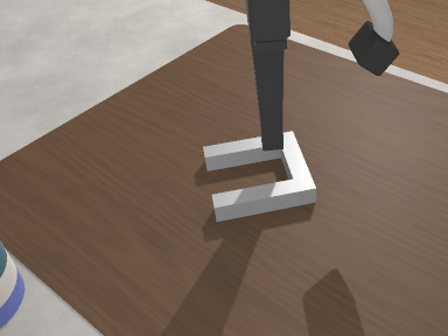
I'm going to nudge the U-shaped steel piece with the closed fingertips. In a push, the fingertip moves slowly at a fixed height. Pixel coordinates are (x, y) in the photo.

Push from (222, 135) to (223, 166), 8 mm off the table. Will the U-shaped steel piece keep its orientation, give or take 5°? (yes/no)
no

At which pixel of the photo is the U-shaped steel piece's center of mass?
(265, 171)

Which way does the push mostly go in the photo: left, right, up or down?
down
